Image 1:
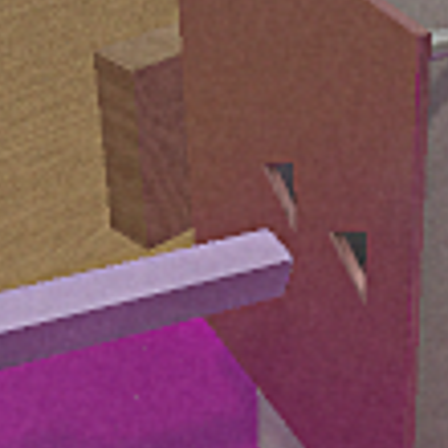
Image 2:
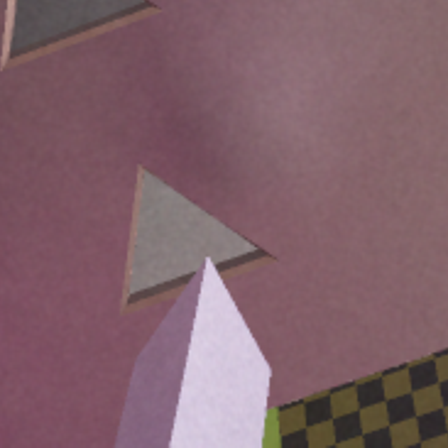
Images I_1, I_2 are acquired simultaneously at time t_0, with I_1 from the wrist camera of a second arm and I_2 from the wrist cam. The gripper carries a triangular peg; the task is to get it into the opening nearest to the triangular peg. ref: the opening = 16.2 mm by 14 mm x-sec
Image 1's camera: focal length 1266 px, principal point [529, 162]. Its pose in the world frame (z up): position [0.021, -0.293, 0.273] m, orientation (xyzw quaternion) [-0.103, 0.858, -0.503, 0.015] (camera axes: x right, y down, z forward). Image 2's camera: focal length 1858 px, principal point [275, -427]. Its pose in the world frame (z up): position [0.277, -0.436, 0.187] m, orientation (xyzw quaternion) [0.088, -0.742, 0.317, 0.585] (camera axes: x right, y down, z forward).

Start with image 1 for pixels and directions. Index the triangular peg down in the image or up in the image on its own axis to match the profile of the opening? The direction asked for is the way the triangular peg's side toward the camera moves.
Up
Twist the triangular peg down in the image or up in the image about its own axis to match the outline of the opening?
Up
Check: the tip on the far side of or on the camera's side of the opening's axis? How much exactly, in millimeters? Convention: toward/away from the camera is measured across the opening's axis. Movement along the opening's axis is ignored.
Camera's side, 2.6 mm
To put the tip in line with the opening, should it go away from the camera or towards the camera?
Away
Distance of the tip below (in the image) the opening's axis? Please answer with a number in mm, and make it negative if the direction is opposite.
-3.1
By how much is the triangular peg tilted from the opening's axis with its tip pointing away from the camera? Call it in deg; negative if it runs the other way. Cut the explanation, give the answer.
-4.0
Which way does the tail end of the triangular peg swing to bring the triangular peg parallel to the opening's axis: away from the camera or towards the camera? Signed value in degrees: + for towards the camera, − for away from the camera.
4.0
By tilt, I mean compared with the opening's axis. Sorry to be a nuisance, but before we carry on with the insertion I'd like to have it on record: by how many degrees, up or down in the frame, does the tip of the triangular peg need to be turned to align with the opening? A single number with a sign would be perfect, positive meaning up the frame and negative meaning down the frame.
+2.7°
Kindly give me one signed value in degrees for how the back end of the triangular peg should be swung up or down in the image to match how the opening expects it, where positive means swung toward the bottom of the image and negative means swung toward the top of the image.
+2.7°
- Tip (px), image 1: [283, 260]
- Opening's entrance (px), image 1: [352, 255]
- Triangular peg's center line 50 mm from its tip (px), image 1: [9, 329]
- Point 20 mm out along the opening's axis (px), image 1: [259, 284]
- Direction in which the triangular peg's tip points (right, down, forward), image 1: [0.86, -0.20, 0.48]
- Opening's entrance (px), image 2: [179, 247]
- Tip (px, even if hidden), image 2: [205, 325]
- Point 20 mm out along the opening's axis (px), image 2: [162, 370]
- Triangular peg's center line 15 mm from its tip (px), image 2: [187, 418]
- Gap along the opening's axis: 15.0 mm
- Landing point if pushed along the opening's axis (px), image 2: [214, 236]
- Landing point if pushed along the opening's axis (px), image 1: [352, 239]
